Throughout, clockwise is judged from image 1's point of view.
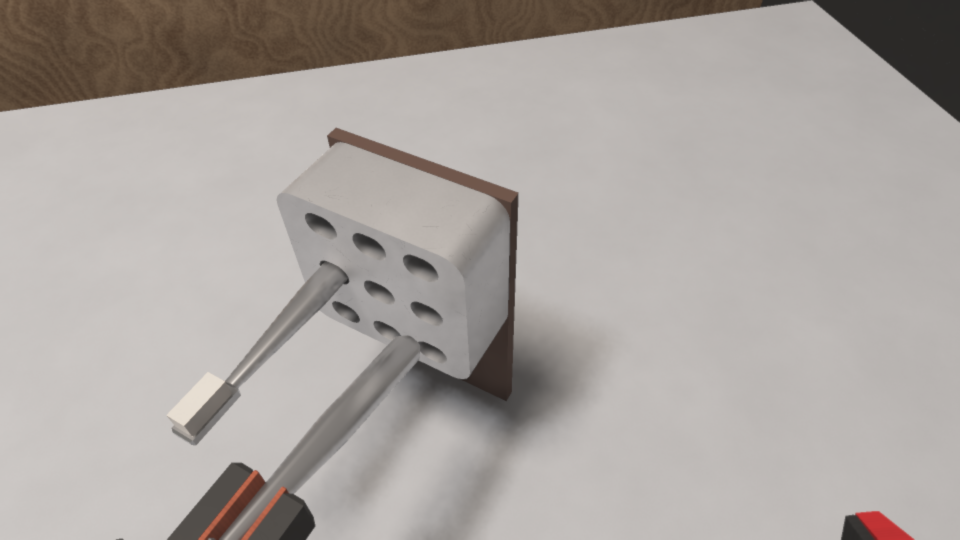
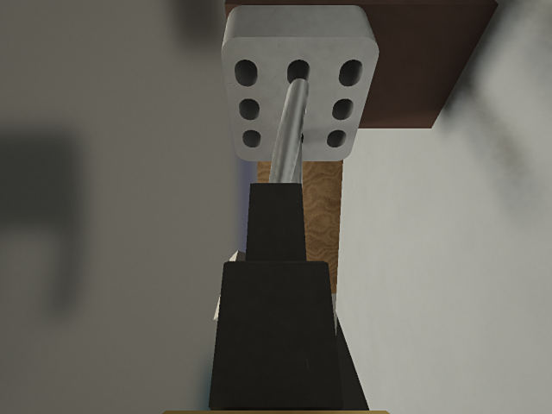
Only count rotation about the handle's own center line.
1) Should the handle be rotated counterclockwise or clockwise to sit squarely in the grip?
Counterclockwise
